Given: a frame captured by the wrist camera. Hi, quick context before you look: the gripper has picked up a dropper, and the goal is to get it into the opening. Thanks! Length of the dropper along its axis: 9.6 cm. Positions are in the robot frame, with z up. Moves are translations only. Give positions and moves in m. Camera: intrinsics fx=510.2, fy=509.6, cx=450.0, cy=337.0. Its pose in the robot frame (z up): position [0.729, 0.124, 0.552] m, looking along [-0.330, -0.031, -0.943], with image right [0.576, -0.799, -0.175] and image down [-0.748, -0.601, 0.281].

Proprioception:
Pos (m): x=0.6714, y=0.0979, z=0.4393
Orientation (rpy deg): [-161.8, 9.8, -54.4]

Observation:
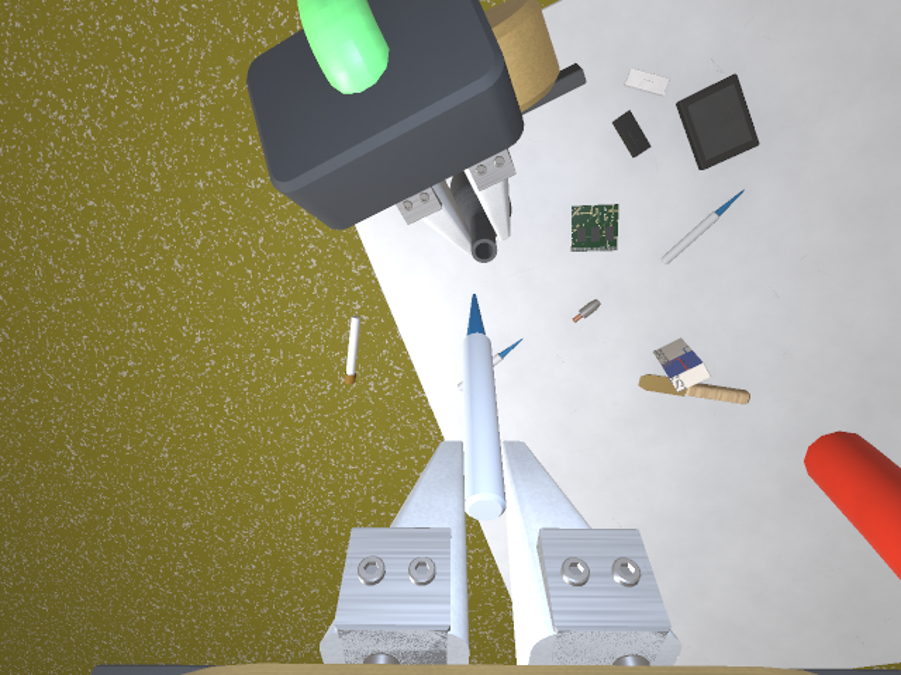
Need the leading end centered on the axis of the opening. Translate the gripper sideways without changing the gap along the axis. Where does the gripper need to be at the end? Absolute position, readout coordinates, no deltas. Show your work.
Now at x=0.6714, y=0.0979, z=0.4393
Move by x=0.0019, y=-0.0054, z=-0.0014
x: 0.6714 + 0.0019 = 0.6733
y: 0.0979 - 0.0054 = 0.0925
z: 0.4393 - 0.0014 = 0.4379
So: x=0.6733, y=0.0925, z=0.4379
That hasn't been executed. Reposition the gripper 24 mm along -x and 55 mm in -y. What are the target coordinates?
x=0.6474, y=0.0429, z=0.4393
